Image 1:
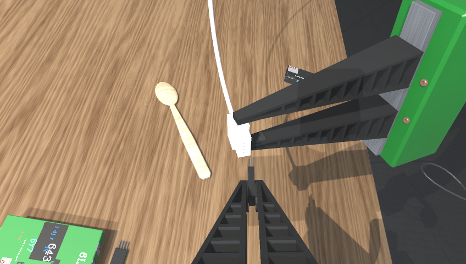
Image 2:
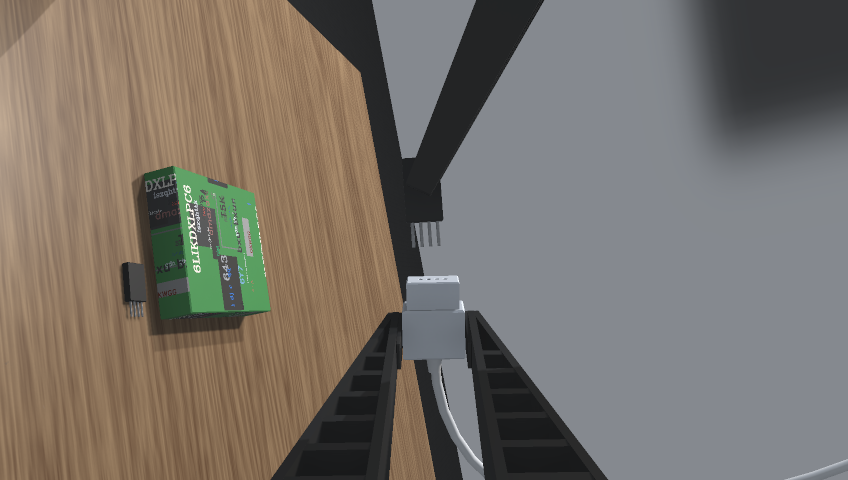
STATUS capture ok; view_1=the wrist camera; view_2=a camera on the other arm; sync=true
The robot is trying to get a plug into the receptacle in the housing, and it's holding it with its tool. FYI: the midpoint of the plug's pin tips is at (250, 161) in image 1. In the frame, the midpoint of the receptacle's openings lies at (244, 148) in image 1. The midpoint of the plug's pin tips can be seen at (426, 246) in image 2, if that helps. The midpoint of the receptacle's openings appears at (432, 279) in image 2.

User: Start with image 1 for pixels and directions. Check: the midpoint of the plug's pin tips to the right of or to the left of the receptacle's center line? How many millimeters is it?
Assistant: 0.5 mm right

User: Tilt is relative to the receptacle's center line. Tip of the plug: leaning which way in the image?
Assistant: Right

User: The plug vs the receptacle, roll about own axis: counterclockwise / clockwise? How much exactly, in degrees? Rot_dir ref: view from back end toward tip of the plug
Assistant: 3 deg counterclockwise

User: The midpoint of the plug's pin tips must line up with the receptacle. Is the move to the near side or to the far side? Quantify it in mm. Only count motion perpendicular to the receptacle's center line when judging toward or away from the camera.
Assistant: 1.8 mm to the near side

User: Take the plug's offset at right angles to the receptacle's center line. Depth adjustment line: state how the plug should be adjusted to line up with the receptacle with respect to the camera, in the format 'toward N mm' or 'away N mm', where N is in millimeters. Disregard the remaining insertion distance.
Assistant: toward 1.8 mm

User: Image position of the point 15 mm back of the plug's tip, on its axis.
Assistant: (251, 182)

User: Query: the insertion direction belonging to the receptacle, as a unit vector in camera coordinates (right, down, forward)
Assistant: [-0.24, -0.67, 0.71]

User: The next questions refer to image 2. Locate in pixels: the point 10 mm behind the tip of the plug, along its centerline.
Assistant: (424, 213)

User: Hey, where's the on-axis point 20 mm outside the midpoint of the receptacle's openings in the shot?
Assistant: (431, 214)

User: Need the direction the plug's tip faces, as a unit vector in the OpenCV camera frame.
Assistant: [0.07, 1.00, -0.06]

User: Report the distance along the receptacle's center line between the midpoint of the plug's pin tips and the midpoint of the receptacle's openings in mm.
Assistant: 10.4 mm

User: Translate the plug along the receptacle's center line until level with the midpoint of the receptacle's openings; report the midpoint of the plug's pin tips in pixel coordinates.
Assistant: (427, 280)

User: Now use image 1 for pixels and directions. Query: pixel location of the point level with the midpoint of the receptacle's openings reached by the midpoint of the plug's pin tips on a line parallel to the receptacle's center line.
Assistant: (246, 149)

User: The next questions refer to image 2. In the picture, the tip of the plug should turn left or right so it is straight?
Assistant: left

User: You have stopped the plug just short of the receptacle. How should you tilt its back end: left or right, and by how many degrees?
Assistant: Right, 3°
